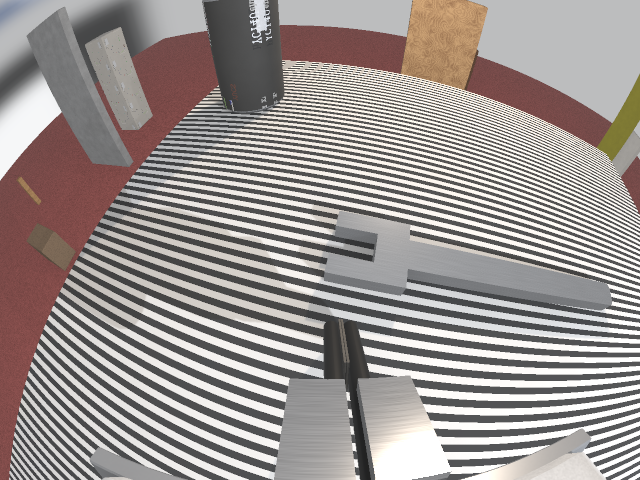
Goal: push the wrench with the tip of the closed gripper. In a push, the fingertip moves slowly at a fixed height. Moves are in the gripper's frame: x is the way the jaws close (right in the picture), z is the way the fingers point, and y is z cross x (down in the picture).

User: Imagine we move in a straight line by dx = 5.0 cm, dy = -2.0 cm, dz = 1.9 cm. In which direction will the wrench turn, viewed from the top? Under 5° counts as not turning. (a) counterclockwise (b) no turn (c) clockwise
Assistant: b

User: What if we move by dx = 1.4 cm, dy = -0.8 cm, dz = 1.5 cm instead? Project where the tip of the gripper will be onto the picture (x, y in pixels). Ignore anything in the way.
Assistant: (365, 304)
